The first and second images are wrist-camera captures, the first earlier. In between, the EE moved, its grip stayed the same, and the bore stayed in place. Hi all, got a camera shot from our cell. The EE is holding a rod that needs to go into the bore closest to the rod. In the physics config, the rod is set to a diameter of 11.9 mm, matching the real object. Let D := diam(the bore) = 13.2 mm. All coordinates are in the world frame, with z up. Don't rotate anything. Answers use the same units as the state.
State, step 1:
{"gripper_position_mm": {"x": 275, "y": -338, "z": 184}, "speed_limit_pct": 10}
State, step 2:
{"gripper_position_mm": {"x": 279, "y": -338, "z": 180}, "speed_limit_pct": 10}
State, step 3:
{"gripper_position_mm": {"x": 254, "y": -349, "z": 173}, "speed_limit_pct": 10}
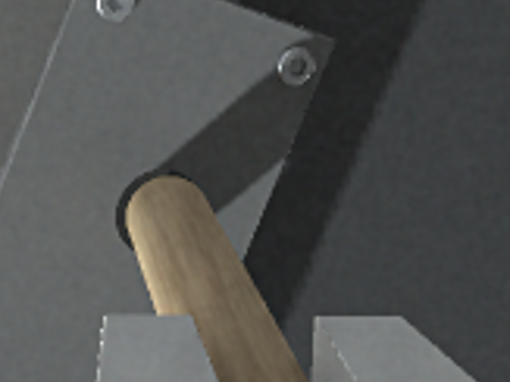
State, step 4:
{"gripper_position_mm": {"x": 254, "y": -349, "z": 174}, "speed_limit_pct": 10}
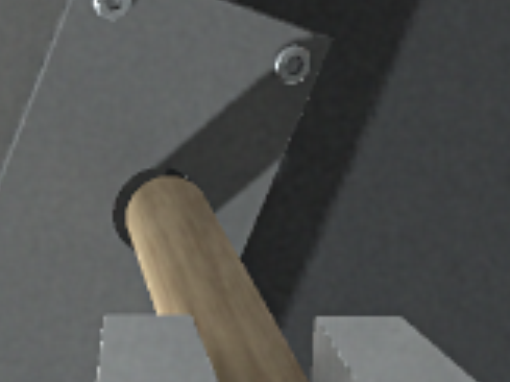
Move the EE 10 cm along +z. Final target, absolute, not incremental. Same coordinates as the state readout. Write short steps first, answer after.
Now at {"x": 254, "y": -349, "z": 174}
Move by {"x": 0, "y": 0, "z": 100}
x: 254 + 0 = 254
y: -349 + 0 = -349
z: 174 + 100 = 274
Answer: {"x": 254, "y": -349, "z": 274}

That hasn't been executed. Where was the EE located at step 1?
{"x": 275, "y": -338, "z": 184}

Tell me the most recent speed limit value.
10%
